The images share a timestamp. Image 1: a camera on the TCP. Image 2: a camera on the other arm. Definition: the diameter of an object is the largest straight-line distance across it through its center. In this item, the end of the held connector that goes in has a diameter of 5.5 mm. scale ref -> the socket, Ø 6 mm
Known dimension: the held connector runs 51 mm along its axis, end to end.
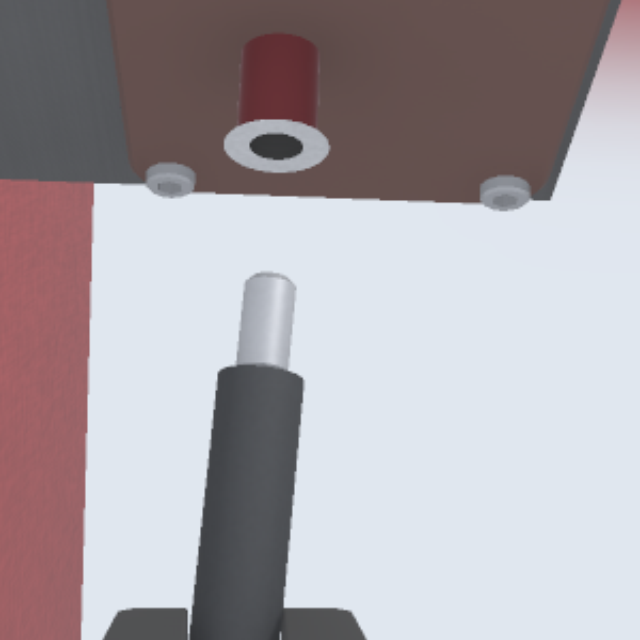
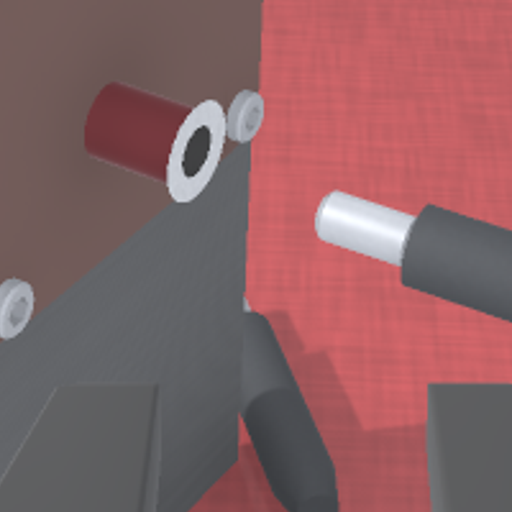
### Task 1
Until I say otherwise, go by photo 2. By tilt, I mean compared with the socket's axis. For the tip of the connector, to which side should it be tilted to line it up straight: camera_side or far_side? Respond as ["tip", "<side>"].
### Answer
["tip", "far_side"]
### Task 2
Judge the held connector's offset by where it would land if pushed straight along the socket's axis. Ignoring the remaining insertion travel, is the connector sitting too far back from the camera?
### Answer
No.
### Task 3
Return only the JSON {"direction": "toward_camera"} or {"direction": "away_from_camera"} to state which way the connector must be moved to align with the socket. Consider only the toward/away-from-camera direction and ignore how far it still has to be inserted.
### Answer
{"direction": "away_from_camera"}
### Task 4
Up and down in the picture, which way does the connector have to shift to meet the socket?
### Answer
Up
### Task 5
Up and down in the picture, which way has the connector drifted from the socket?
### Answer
Down
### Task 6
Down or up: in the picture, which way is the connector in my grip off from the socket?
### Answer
down
